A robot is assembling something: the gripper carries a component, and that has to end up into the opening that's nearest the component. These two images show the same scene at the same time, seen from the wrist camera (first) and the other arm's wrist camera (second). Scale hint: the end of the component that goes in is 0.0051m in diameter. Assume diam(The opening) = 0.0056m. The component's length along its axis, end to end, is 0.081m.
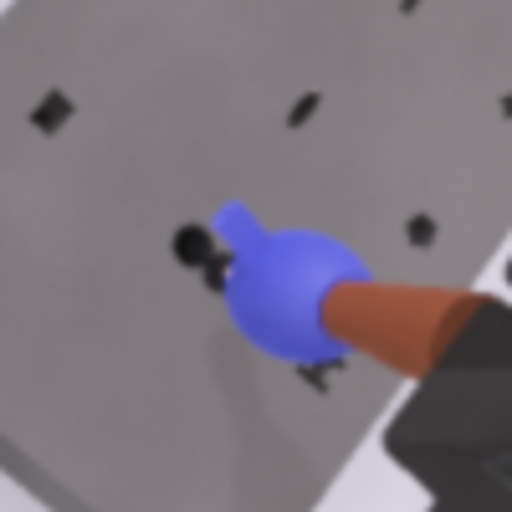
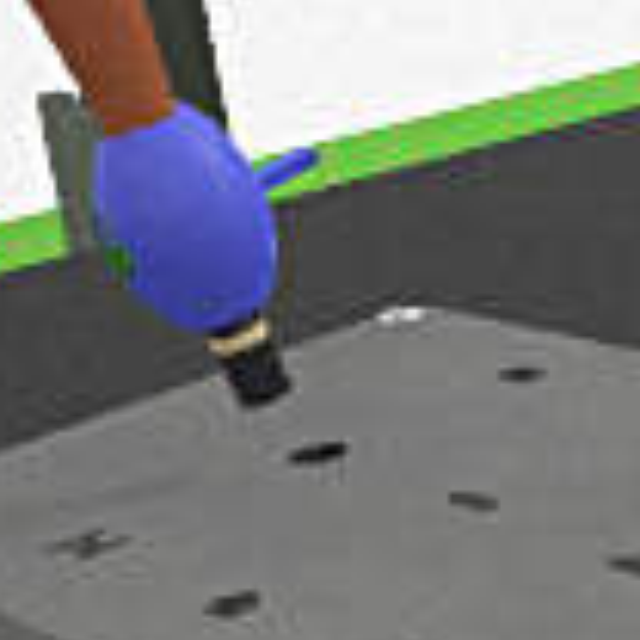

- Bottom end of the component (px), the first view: (219, 272)
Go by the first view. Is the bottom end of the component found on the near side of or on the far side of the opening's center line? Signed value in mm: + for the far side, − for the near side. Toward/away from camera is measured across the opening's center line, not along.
0
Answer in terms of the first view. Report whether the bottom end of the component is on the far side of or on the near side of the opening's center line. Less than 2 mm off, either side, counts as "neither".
neither
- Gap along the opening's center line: 6 mm
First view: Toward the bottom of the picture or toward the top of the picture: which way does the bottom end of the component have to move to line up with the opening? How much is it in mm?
Up, 4 mm
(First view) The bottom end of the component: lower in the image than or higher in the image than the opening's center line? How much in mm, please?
Lower, 4 mm
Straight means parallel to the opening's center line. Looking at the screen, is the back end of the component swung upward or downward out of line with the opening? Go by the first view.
downward
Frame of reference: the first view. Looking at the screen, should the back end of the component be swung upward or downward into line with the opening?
upward
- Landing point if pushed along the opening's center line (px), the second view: (278, 460)
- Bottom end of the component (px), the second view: (266, 396)
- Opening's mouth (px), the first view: (193, 246)
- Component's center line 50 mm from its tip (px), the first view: (478, 349)
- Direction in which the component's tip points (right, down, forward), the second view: [0.33, 0.90, 0.30]
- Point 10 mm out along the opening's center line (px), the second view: (298, 351)
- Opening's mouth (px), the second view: (318, 454)
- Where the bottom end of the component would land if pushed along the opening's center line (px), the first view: (198, 274)
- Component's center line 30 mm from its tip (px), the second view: (131, 99)
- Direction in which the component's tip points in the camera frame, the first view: [-0.59, -0.17, 0.79]
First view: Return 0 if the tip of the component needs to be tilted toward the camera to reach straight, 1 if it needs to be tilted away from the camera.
1
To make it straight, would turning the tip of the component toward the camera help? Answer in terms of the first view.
No
